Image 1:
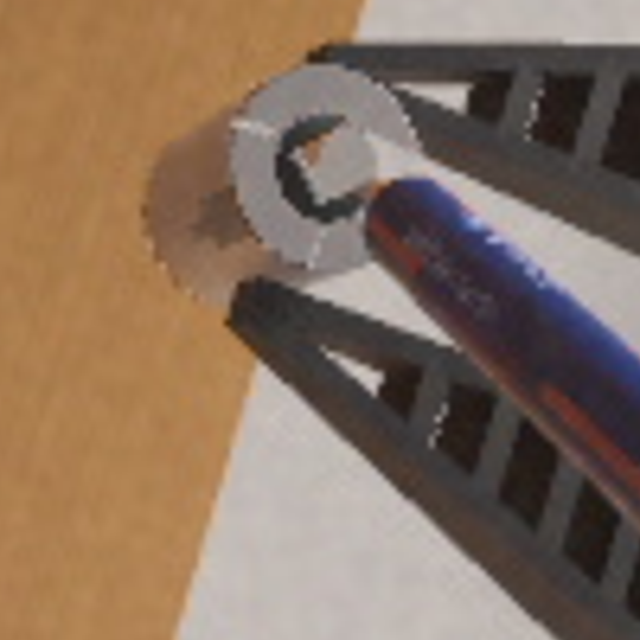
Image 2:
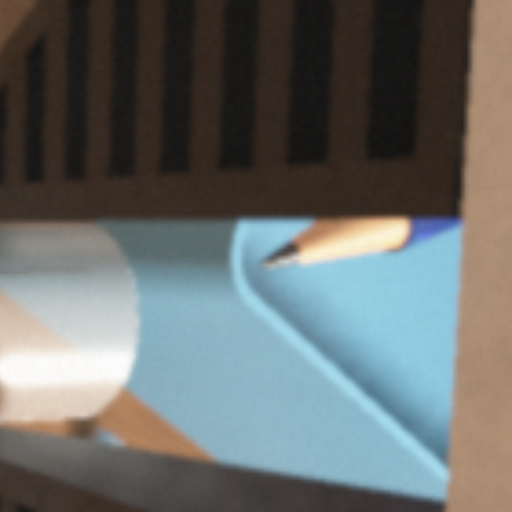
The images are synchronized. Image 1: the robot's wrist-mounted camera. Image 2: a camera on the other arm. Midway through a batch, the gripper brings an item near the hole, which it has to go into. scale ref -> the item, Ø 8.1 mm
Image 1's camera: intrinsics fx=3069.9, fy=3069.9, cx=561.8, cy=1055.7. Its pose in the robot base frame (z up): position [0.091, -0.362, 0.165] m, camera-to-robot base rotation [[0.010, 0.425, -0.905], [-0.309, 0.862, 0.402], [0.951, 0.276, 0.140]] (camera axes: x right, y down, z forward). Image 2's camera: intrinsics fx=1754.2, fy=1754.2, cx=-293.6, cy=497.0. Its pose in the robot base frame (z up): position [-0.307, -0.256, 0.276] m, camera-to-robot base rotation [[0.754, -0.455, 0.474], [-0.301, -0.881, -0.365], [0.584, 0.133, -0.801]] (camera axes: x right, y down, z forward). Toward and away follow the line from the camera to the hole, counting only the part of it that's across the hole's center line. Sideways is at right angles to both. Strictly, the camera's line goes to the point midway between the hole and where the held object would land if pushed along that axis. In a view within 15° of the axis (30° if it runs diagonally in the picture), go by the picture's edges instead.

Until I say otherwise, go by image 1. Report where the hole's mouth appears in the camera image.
(326, 168)
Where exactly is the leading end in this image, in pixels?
(365, 183)
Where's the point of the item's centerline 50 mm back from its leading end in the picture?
(546, 352)
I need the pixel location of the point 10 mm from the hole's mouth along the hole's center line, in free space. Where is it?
(356, 153)
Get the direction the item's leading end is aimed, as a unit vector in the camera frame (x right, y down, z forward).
[-0.31, -0.47, 0.83]
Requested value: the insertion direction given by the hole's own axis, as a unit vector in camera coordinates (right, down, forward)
[-0.34, -0.14, 0.93]
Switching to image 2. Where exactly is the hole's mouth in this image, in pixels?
(81, 319)
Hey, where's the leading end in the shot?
(263, 264)
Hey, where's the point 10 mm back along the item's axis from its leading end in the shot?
(345, 230)
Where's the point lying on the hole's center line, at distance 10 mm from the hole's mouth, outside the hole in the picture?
(168, 316)
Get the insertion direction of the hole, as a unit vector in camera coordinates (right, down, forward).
[-0.92, 0.07, -0.38]
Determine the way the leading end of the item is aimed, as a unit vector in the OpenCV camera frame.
[-0.90, 0.37, -0.21]
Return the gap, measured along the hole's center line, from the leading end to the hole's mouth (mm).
22.2 mm
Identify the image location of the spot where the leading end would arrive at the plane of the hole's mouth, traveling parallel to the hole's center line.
(75, 268)
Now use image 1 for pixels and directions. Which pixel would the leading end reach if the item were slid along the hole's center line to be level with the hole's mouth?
(297, 214)
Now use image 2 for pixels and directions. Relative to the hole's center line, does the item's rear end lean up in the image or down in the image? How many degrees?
up, 19 degrees
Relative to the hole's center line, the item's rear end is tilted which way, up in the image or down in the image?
up
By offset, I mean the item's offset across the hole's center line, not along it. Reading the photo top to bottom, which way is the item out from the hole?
Toward the top
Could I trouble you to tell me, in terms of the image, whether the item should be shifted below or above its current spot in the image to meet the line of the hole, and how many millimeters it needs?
Below, 4.9 mm
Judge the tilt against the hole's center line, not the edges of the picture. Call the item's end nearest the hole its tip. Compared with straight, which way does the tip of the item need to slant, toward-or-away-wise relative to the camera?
Toward the camera
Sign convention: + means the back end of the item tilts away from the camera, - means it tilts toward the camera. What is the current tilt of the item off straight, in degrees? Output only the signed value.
-7
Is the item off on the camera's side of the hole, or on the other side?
the other side
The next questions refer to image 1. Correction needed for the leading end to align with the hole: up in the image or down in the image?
up
